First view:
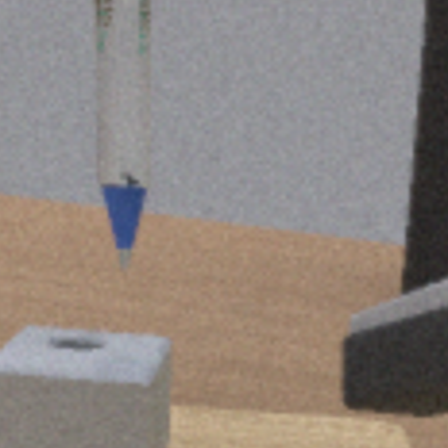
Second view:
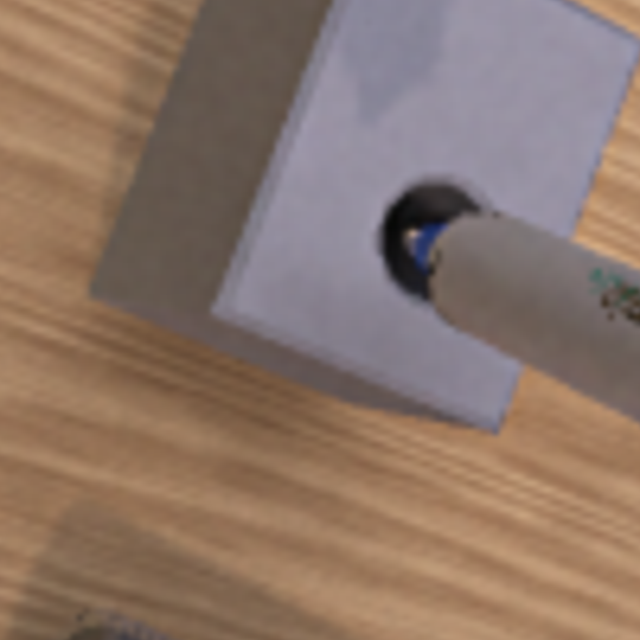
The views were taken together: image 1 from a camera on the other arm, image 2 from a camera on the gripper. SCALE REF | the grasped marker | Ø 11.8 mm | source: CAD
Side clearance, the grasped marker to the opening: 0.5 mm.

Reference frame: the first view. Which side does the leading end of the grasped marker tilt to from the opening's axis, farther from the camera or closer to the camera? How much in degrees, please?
9° closer
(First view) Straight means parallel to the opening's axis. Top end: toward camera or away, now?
away
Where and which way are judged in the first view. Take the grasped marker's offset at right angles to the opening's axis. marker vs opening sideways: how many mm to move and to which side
10.4 mm, left
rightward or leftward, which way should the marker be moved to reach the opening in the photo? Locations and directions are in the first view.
leftward
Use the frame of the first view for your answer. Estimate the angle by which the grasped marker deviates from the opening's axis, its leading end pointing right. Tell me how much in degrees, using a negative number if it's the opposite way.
1
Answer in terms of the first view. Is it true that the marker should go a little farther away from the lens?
No
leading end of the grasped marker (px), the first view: [124, 269]
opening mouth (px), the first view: [75, 342]
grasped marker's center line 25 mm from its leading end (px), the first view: [124, 151]
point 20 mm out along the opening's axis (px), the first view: [76, 251]
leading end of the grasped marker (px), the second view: [410, 237]
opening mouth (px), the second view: [440, 242]
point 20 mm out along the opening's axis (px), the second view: [523, 247]
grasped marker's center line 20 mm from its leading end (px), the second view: [494, 277]
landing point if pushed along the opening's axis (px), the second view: [346, 233]
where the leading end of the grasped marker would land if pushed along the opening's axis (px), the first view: [123, 343]
